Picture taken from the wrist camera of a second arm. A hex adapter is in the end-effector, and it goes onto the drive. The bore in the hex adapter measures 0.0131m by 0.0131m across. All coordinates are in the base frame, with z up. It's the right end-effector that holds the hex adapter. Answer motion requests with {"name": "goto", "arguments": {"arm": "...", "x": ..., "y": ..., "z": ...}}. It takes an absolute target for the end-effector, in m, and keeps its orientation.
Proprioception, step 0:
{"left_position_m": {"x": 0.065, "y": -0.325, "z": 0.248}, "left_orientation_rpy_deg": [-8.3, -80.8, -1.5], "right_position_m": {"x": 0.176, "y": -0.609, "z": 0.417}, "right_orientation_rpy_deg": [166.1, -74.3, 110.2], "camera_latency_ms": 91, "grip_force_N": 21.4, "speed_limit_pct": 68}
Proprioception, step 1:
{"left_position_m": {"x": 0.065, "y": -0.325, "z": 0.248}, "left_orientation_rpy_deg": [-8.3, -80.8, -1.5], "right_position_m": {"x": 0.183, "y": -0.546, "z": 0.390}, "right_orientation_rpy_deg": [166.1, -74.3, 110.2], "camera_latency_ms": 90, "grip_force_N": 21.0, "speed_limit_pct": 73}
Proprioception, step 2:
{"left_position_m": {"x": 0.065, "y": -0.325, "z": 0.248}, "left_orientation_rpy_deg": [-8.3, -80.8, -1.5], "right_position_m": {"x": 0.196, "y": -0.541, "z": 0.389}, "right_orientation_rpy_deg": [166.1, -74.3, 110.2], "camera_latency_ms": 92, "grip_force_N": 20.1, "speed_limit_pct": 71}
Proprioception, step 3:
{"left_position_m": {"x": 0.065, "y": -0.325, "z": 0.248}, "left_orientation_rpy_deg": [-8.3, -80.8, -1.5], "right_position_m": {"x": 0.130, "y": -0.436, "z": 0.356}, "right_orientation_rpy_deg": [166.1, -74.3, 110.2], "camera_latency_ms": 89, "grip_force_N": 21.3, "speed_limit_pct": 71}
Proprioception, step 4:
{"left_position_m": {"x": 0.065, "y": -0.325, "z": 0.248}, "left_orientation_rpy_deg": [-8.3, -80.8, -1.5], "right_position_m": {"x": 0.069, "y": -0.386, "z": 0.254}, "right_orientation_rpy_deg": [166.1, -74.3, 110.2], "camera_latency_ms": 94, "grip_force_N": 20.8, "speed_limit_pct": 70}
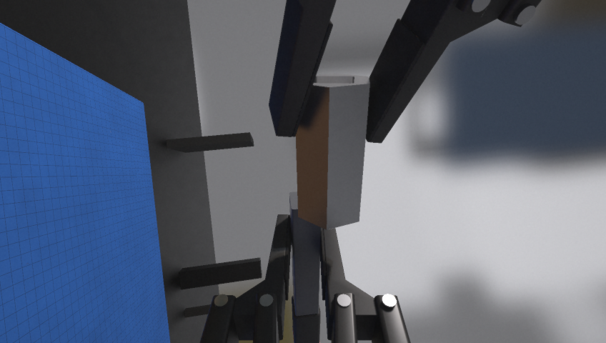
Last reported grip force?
20.8 N

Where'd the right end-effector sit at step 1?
{"x": 0.183, "y": -0.546, "z": 0.390}

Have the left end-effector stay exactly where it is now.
{"name": "goto", "arguments": {"arm": "left", "x": 0.065, "y": -0.325, "z": 0.248}}
